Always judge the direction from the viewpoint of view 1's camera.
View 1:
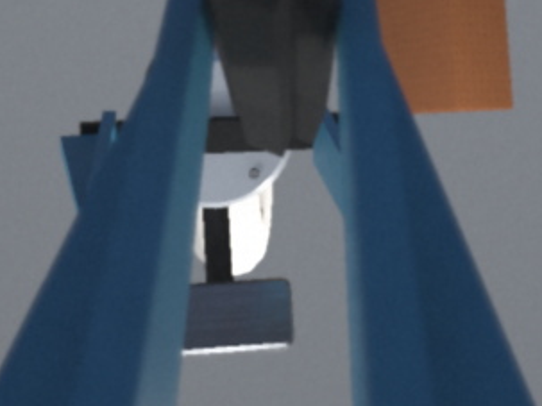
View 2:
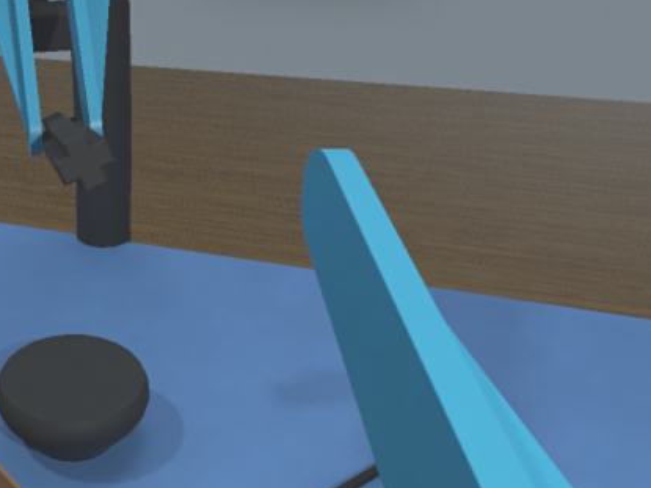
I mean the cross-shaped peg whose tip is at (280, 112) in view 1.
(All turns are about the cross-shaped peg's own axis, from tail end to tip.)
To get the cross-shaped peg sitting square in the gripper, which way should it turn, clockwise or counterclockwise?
Counterclockwise

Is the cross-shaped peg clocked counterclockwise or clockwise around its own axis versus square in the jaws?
Clockwise
